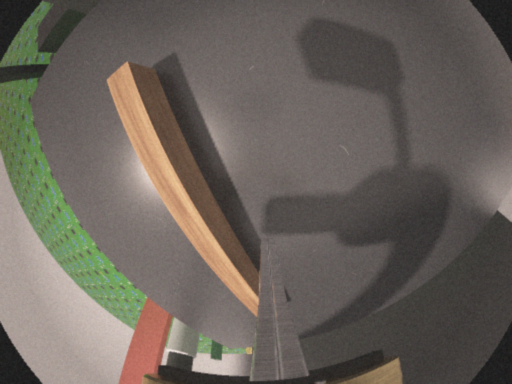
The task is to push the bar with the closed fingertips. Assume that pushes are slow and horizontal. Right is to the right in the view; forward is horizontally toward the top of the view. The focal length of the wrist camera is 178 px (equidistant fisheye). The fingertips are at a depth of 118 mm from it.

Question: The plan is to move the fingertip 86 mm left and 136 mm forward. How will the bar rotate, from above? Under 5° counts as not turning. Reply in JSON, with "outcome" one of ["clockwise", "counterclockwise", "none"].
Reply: {"outcome": "none"}

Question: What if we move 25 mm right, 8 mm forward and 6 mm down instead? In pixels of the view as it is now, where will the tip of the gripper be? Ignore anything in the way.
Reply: (301, 226)

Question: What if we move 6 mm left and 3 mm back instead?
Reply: (258, 245)
